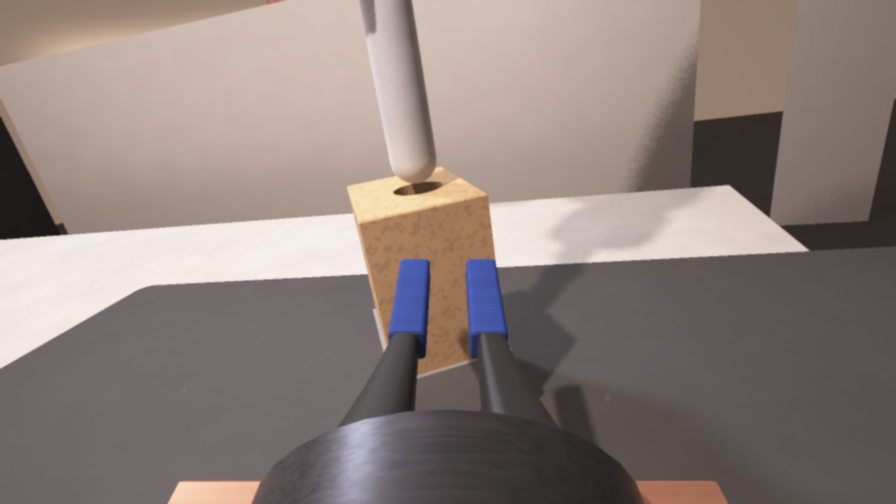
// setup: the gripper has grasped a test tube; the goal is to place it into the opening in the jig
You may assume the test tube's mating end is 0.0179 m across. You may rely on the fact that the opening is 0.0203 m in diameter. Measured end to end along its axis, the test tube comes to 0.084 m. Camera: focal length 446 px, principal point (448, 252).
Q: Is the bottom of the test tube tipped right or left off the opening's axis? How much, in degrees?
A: left, 0.1°
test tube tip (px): (417, 182)
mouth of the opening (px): (418, 188)
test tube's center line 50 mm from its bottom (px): (392, 43)
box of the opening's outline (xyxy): [392, 181, 443, 195]
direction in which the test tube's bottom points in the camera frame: [0.15, 0.92, 0.37]
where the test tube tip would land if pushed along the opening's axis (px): (418, 188)
